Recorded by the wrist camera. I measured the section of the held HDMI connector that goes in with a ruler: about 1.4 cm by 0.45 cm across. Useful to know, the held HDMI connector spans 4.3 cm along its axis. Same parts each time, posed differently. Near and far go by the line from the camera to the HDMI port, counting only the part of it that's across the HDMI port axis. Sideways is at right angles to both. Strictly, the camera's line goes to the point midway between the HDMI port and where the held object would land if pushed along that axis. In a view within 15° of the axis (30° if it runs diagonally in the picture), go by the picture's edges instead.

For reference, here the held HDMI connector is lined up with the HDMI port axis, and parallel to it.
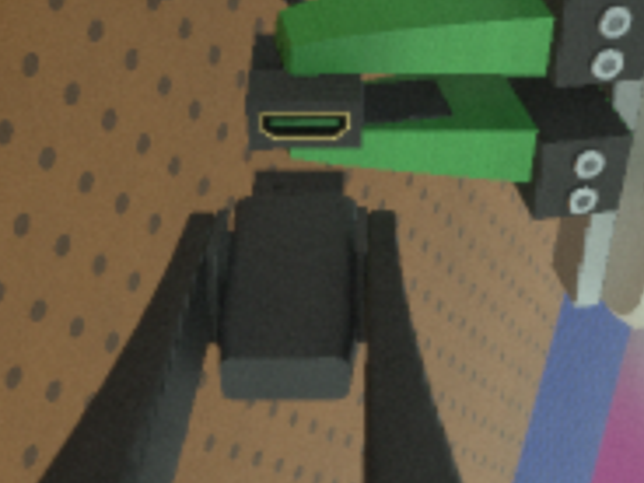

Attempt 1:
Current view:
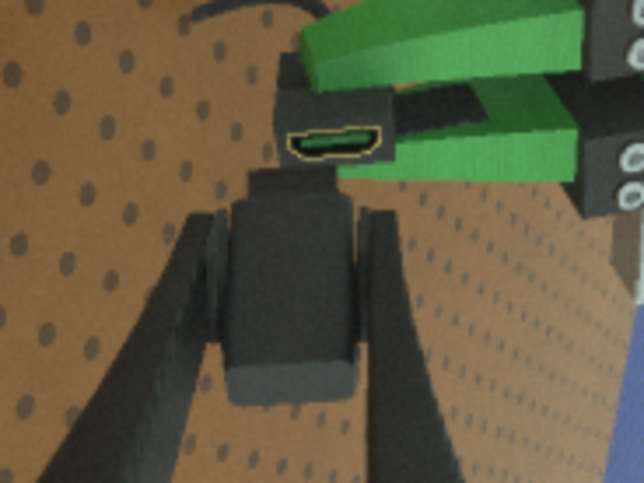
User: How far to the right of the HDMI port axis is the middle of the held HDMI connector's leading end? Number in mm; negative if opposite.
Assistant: -6
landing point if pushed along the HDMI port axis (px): (296, 145)

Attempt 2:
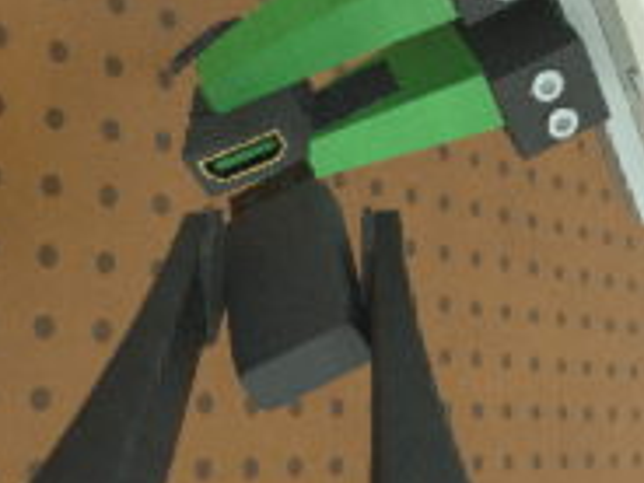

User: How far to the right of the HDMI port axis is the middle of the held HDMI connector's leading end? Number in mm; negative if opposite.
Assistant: 5
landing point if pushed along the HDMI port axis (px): (277, 144)

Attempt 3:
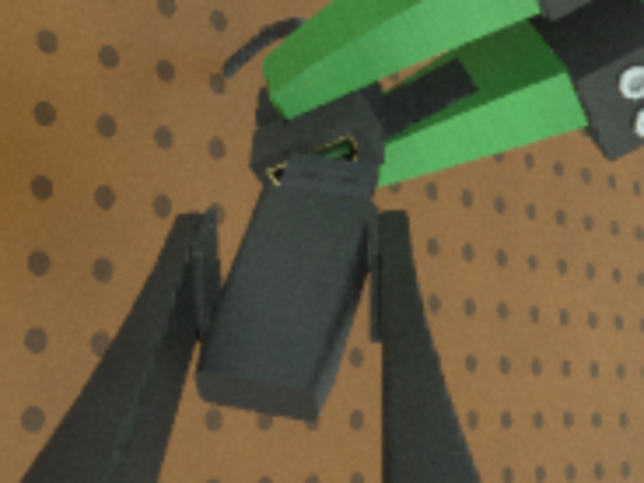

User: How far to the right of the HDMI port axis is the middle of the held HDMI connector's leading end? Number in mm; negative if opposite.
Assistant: 3
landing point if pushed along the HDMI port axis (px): (336, 159)

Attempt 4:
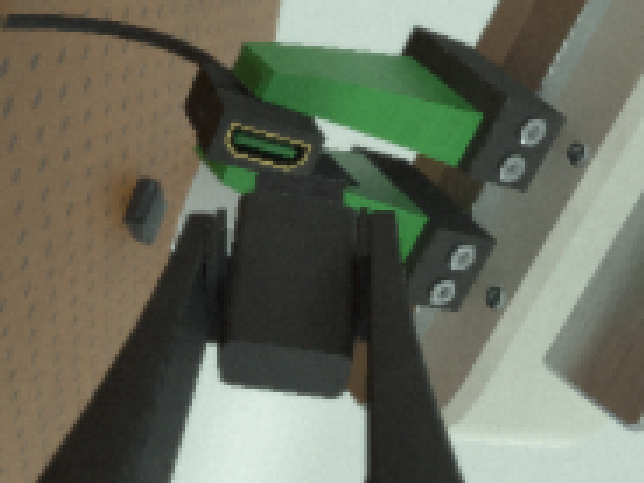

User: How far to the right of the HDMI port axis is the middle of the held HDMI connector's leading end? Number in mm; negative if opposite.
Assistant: 2
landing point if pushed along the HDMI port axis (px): (271, 135)

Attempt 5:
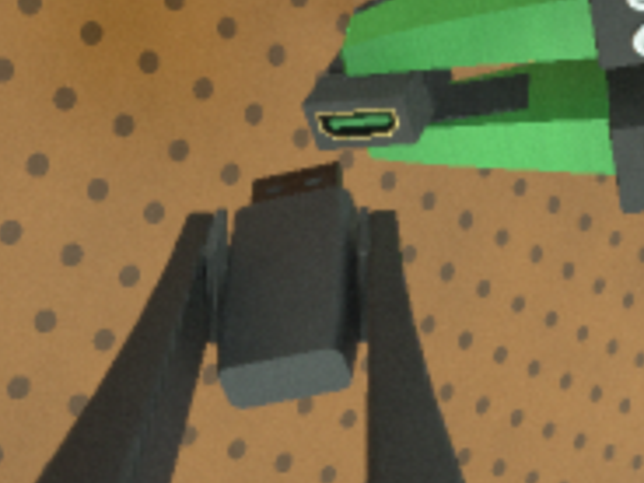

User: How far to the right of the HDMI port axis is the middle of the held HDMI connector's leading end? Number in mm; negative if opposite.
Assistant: -3
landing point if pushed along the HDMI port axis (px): (349, 104)

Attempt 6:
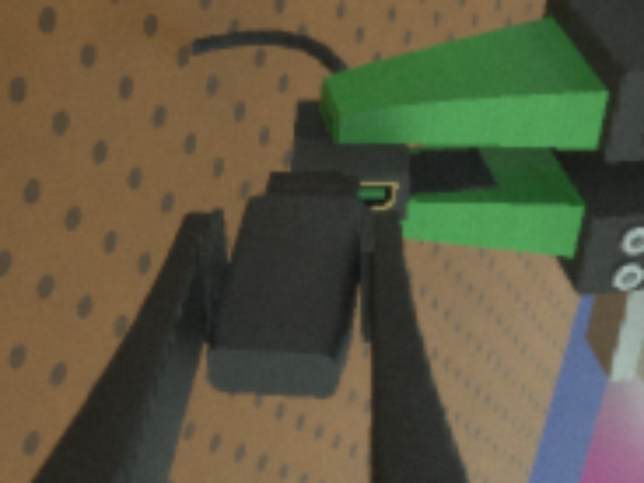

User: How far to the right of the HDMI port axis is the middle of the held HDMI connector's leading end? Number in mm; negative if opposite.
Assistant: -6
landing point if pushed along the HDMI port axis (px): (316, 171)

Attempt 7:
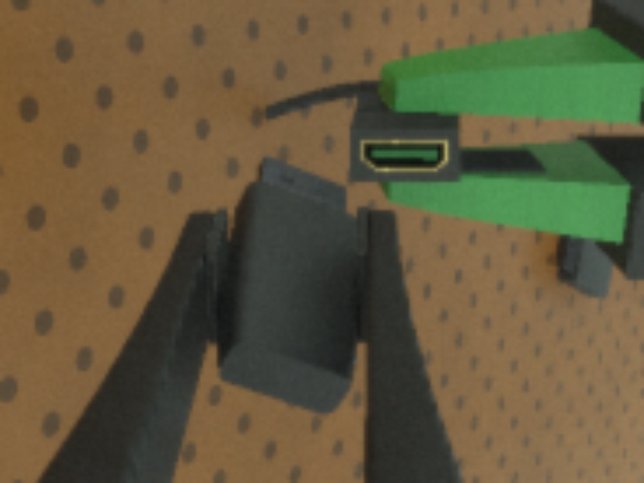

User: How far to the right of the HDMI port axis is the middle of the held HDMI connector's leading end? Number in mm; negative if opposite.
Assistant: -16
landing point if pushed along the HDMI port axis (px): (313, 138)
